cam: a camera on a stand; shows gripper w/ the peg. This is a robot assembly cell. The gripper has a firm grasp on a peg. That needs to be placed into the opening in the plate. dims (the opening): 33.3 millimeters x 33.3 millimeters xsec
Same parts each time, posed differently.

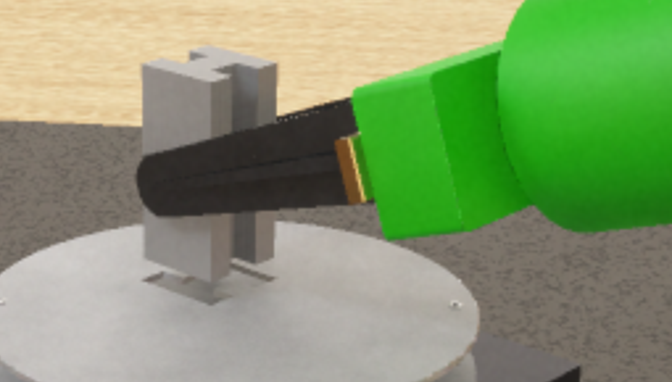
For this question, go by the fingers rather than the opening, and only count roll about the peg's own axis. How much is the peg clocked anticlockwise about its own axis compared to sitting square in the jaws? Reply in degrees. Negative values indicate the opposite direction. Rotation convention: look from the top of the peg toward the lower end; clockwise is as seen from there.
0

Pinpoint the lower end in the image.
x=209, y=258

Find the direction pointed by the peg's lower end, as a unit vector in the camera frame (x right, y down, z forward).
[0.01, 0.91, 0.42]

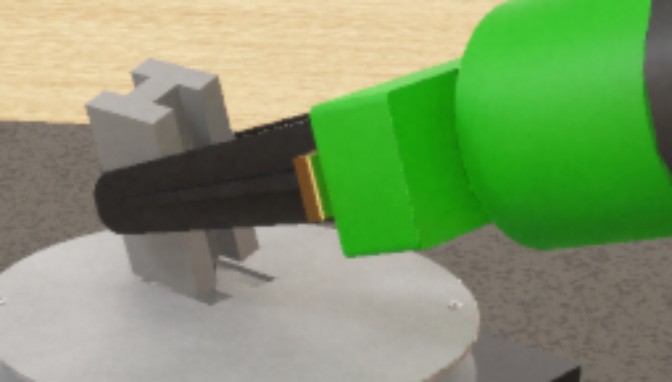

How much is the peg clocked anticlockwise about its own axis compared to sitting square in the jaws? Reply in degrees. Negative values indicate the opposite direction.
0

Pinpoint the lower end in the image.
x=196, y=261

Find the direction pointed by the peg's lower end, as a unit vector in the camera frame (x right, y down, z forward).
[0.23, 0.78, 0.59]

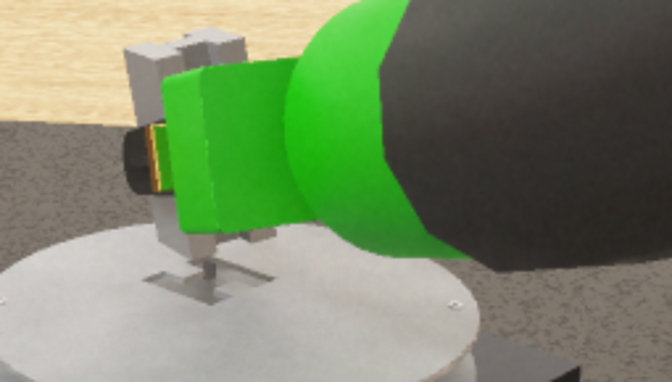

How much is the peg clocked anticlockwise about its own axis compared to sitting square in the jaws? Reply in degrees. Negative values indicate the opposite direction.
0

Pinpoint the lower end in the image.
x=216, y=239

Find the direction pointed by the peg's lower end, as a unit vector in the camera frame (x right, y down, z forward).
[0.18, 0.92, 0.35]

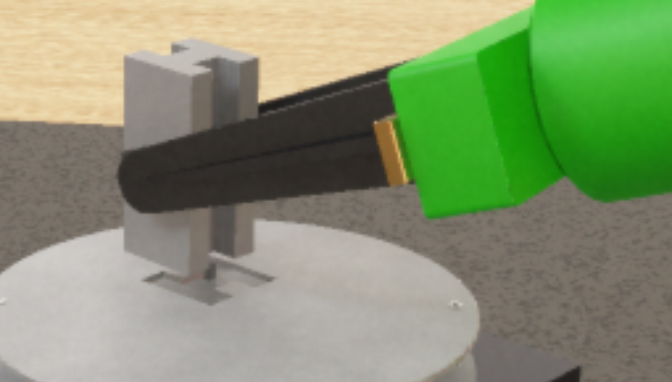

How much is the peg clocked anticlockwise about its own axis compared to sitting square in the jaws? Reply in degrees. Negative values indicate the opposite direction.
-10

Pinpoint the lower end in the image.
x=188, y=251

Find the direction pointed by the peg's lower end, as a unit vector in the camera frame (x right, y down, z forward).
[-0.01, 0.90, 0.43]

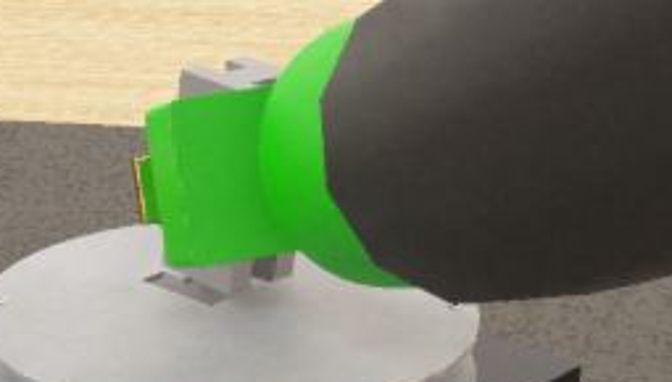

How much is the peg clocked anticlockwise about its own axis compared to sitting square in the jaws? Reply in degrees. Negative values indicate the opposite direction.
30

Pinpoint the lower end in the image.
x=227, y=270

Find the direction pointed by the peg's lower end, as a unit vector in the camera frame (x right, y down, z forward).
[-0.09, 0.90, 0.42]

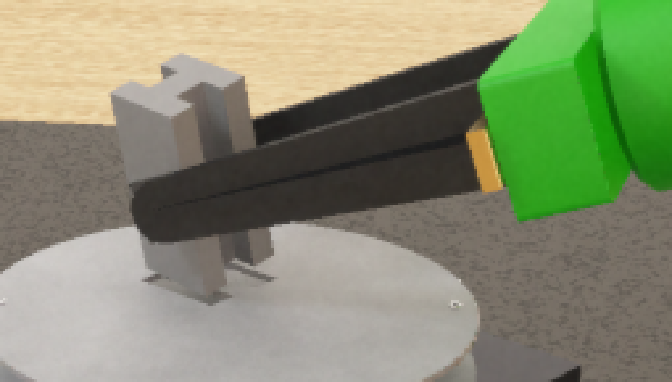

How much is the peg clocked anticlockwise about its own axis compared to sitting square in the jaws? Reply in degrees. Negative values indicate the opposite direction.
-30

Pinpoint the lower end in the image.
x=210, y=261

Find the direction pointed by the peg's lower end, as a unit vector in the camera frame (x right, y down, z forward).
[0.18, 0.80, 0.57]

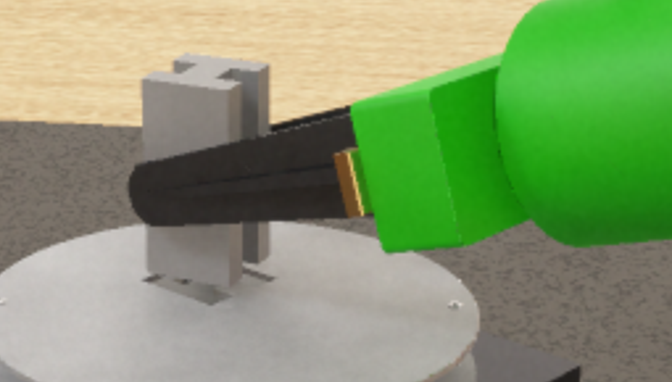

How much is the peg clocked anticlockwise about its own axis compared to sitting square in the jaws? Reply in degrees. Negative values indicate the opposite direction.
17

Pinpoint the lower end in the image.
x=209, y=263

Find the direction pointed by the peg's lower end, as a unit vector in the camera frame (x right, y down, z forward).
[0.03, 0.90, 0.44]

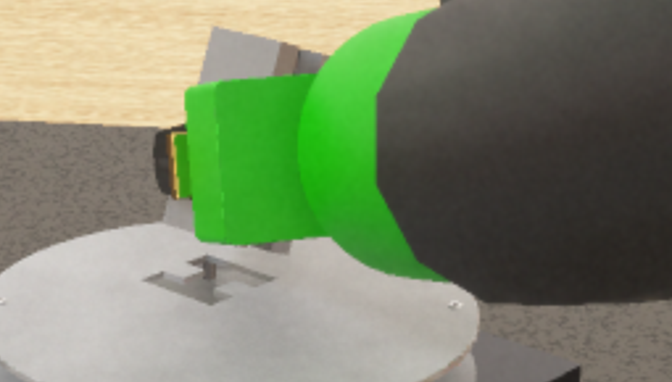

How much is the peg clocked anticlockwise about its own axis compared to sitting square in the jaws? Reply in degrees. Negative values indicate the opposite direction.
29

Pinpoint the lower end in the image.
x=225, y=239

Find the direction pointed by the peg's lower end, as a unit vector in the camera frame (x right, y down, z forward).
[-0.25, 0.96, 0.15]
